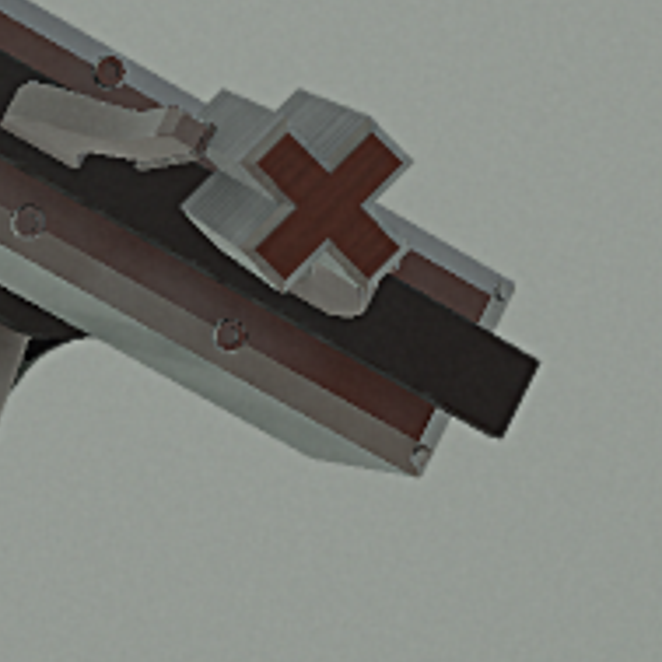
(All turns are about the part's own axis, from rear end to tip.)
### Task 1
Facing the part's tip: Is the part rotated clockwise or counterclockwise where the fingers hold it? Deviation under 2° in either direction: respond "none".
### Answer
Clockwise

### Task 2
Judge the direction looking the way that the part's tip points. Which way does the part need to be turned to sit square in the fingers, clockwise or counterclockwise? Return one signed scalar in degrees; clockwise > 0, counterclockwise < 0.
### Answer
15

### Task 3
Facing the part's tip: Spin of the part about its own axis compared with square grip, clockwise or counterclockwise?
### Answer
Clockwise
